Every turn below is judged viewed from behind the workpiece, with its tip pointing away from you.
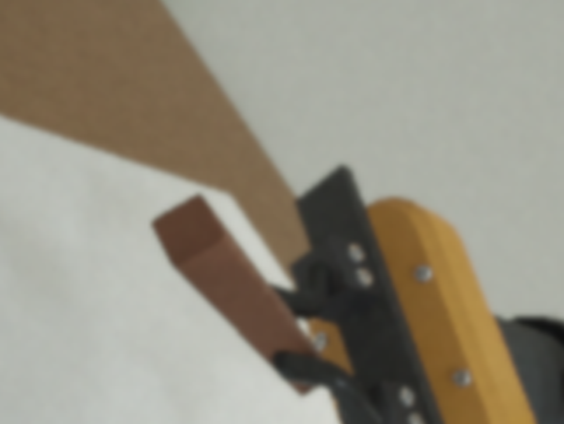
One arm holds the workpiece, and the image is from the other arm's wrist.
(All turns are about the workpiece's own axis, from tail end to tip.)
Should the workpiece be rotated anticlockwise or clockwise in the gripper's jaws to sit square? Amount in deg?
Anticlockwise, 9 degrees
